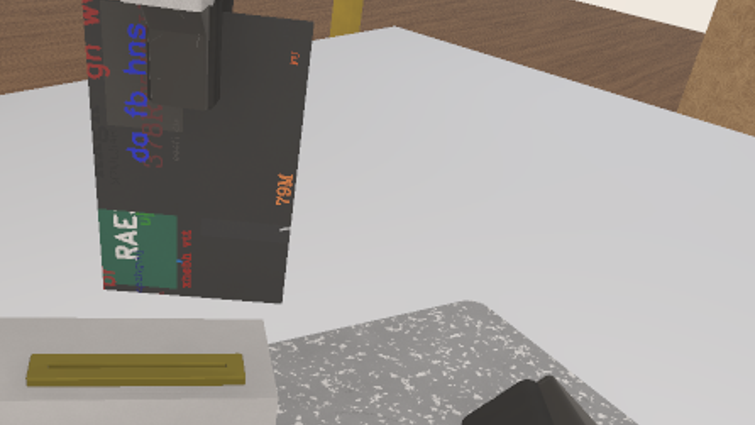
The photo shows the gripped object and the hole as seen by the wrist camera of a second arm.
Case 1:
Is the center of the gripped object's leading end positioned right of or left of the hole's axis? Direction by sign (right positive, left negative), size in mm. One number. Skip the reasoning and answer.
+16.7

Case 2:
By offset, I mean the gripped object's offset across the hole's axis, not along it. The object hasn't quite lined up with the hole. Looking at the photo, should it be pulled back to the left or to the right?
It should be pulled back to the left.

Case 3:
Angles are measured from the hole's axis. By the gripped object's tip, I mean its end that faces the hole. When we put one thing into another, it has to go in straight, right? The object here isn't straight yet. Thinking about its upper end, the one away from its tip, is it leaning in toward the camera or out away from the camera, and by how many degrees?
In toward the camera, 7.8 degrees.

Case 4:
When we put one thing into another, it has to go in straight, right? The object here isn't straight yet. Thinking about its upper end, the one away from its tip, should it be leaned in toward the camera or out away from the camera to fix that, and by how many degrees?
Out away from the camera, 7.8 degrees.

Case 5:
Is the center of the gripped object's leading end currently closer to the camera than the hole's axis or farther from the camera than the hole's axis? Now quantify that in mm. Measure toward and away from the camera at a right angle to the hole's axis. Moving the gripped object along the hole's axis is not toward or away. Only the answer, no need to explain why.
2.8 mm farther

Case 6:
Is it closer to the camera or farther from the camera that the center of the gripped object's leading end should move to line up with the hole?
closer

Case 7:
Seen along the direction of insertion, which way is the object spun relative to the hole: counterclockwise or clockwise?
It's spun clockwise.

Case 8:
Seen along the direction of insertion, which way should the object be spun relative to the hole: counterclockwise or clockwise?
It should be spun counterclockwise.

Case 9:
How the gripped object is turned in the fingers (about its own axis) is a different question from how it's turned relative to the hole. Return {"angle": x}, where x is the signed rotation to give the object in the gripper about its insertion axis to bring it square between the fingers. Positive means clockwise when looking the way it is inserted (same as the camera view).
{"angle": 8.6}

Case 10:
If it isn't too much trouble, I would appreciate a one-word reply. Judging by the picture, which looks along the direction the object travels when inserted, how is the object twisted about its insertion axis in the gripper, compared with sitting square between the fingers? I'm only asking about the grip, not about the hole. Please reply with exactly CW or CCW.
CCW
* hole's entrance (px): [138, 365]
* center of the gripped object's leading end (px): [193, 296]
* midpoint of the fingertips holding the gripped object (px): [190, 92]
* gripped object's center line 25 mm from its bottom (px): [195, 227]
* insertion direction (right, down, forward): [-0.10, 0.81, 0.57]
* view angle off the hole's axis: 54.2°

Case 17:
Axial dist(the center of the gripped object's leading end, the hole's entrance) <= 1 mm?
no
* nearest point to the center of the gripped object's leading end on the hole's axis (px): [137, 300]
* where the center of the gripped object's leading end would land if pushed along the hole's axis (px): [192, 360]
